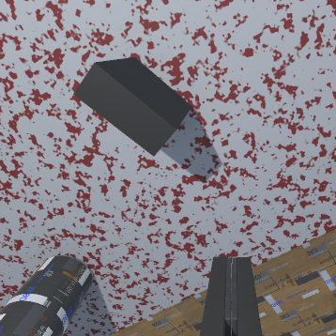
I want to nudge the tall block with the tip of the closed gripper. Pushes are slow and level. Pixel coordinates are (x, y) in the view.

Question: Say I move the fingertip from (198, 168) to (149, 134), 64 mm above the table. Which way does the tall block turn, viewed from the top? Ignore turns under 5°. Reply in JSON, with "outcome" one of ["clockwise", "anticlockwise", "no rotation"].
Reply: {"outcome": "clockwise"}
